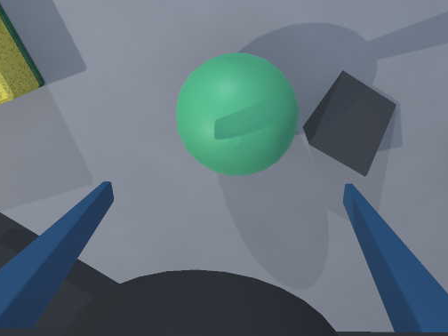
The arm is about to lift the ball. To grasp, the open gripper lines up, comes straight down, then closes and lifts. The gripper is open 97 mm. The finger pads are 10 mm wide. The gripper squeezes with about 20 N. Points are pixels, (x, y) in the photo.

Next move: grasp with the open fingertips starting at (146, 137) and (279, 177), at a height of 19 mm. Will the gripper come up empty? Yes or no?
Yes
